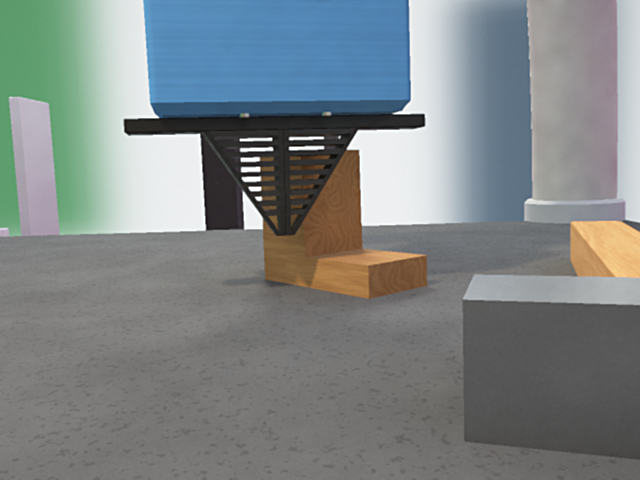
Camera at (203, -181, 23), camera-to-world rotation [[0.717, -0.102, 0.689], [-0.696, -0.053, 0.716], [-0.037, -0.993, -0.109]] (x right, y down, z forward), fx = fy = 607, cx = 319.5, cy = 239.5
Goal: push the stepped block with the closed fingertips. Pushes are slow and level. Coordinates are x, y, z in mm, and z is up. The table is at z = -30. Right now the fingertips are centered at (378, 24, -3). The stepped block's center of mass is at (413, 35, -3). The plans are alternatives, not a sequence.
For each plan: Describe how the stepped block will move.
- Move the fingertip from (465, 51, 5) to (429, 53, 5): It slides, and turns counterclockwise by about 30° (seen from above).
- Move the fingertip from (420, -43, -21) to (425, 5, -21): It slides, and turns counterclockwise by about 5° (seen from above).
